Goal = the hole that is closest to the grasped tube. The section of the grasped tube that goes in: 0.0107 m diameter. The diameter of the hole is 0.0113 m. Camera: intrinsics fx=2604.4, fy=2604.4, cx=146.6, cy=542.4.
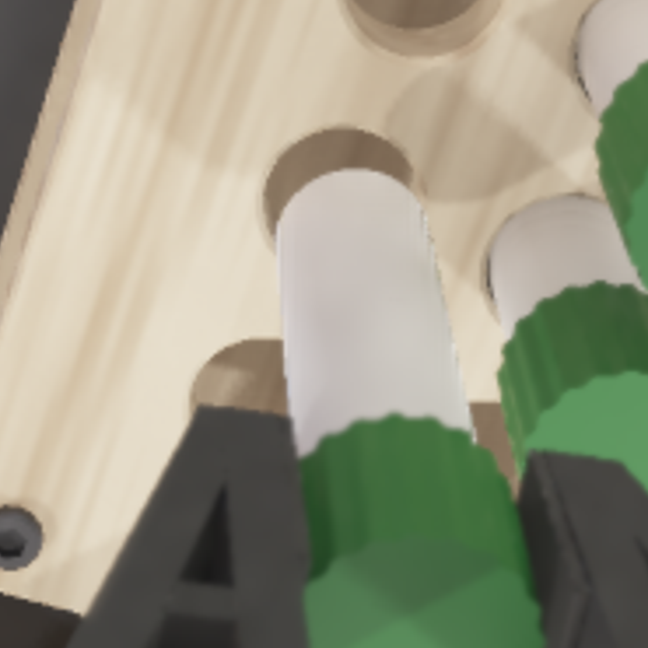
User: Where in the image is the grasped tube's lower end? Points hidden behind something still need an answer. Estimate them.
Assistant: [351, 236]

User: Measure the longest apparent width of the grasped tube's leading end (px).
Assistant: 139

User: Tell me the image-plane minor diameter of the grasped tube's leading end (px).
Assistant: 127

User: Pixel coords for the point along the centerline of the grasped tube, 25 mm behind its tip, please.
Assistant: [376, 396]

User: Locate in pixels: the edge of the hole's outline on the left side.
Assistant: [263, 216]

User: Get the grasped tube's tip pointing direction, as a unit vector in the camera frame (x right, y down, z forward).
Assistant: [0.01, -0.49, 0.87]

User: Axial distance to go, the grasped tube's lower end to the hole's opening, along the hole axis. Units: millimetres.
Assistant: 7.4 mm

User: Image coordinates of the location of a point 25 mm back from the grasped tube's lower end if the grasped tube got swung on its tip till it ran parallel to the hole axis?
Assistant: [375, 397]

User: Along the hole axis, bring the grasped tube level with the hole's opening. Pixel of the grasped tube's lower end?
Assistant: [345, 196]

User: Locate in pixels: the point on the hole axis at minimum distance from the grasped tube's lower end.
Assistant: [347, 245]
